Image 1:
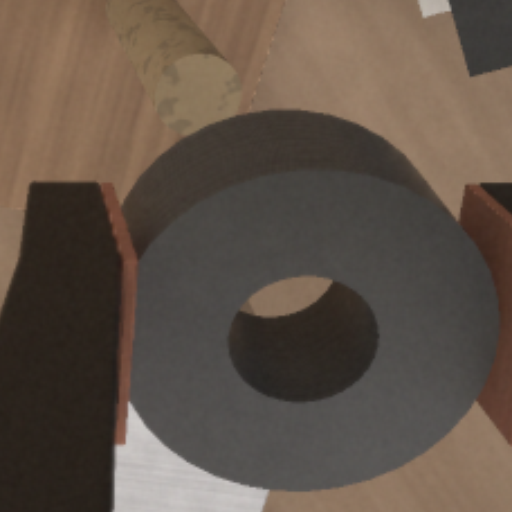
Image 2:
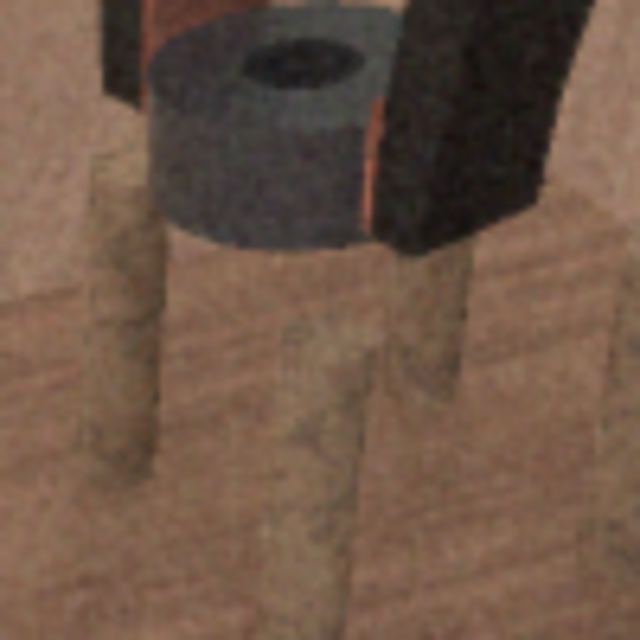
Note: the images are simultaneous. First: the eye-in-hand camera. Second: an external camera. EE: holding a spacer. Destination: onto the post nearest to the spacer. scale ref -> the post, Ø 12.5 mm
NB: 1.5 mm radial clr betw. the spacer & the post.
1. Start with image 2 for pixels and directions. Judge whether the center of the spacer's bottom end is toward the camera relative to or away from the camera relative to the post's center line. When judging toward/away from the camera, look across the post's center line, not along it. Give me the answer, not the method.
toward
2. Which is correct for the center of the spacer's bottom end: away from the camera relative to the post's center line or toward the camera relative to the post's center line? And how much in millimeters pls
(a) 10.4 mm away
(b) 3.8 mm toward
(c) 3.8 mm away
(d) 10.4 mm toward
d
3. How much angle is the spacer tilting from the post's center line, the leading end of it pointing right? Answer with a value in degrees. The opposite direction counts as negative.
5
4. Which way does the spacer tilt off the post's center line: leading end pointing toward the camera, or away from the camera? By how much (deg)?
toward, 2 degrees
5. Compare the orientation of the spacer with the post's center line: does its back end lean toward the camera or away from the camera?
away
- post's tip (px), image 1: [198, 95]
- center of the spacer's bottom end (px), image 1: [272, 261]
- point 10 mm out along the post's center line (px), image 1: [214, 119]
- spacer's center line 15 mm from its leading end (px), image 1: [299, 331]
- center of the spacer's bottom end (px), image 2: [303, 183]
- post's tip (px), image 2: [328, 337]
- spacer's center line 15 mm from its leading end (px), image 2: [302, 77]
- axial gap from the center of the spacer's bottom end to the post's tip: 29.3 mm
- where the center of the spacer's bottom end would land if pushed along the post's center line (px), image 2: [285, 374]
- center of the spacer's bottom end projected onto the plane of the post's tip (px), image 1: [216, 167]
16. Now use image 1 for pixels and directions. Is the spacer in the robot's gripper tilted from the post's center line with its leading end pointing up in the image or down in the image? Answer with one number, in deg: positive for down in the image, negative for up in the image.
-2
